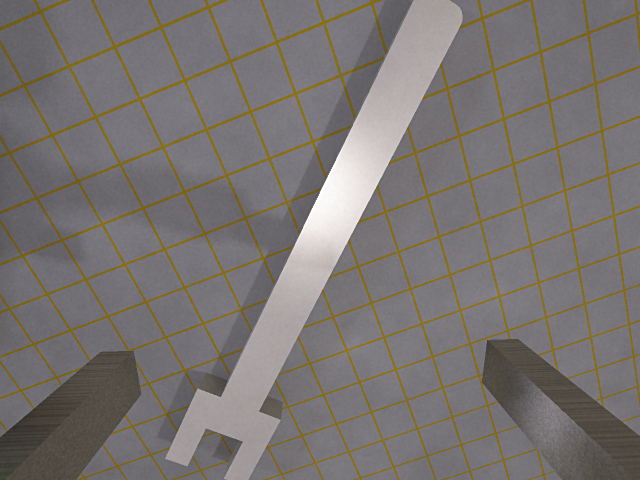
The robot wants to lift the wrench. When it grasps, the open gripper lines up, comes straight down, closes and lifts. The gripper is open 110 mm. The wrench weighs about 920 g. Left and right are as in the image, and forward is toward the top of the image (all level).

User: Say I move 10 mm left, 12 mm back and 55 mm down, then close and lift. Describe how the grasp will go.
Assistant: The fingers miss it, and close on air.

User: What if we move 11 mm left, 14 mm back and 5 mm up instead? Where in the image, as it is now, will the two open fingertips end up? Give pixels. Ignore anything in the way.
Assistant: (98, 422) and (452, 408)

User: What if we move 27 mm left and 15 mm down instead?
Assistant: (89, 344) and (389, 335)
